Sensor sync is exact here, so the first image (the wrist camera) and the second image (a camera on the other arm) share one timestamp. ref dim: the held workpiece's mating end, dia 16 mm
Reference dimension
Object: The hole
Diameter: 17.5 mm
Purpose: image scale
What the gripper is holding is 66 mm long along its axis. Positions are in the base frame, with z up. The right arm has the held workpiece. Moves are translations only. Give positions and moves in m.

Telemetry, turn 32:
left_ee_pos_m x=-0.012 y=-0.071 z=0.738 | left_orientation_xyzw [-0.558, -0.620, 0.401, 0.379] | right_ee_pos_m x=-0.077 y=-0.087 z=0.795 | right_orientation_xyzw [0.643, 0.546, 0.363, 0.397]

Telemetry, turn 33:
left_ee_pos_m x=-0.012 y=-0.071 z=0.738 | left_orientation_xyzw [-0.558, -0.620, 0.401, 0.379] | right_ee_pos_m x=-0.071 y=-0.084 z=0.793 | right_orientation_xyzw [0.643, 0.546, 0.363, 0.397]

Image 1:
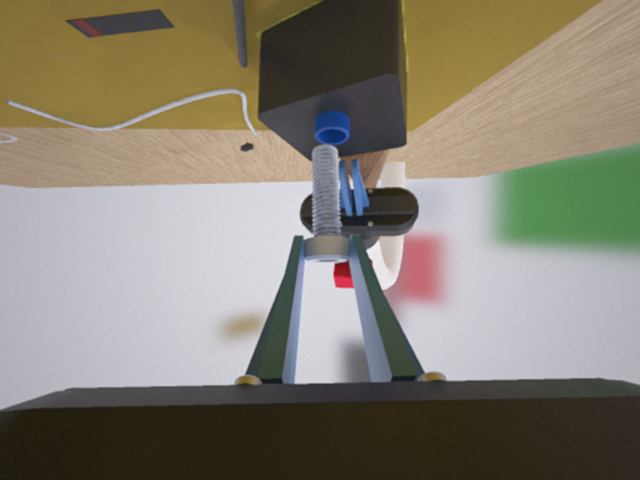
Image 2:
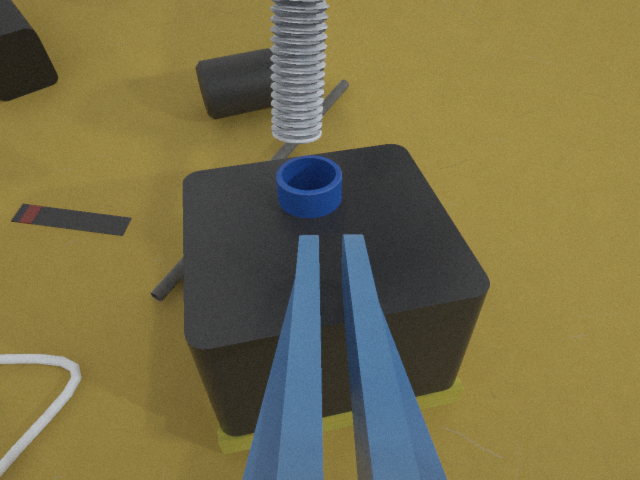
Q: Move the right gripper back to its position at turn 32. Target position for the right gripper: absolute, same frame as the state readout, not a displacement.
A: x=-0.077 y=-0.087 z=0.795
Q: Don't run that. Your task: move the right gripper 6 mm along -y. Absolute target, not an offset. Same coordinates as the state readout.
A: x=-0.071 y=-0.090 z=0.793
